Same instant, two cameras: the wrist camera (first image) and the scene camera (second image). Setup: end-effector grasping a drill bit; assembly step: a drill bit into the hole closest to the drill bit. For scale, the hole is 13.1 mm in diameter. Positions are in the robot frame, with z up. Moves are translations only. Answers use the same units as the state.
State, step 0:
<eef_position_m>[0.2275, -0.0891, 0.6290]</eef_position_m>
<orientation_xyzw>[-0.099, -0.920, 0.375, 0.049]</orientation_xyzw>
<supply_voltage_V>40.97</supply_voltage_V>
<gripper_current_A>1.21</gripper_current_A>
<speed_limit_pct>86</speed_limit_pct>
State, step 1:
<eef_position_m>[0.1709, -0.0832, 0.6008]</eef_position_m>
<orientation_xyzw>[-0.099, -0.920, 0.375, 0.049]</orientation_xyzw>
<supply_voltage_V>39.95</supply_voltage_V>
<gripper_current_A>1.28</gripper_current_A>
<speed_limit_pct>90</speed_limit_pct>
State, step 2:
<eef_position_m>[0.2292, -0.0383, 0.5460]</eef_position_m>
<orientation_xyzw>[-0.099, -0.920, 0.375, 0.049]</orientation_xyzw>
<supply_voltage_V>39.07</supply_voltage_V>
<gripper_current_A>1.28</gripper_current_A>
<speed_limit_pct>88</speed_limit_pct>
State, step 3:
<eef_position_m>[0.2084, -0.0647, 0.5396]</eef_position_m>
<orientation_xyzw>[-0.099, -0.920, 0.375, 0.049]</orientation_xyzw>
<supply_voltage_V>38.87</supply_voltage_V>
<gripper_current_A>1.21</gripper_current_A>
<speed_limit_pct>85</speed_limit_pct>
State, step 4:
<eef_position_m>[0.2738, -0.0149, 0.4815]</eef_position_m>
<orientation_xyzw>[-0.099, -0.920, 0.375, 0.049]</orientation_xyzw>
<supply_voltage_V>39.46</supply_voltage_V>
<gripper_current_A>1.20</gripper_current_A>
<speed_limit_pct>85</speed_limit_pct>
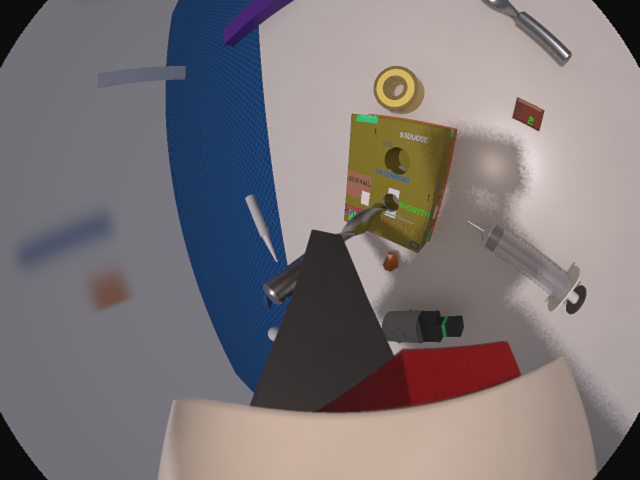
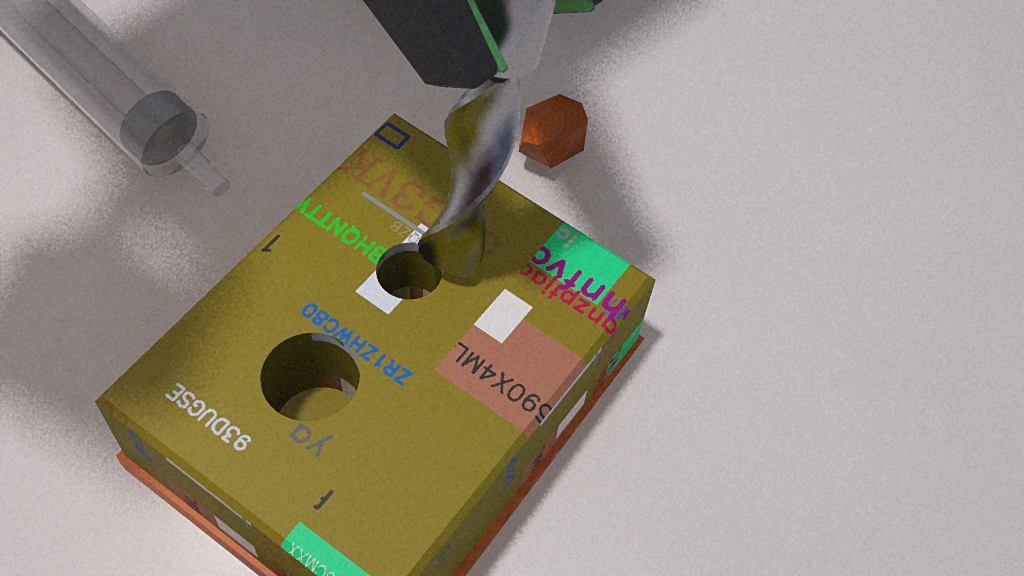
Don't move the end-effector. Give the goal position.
[0.2738, -0.0149, 0.4815]
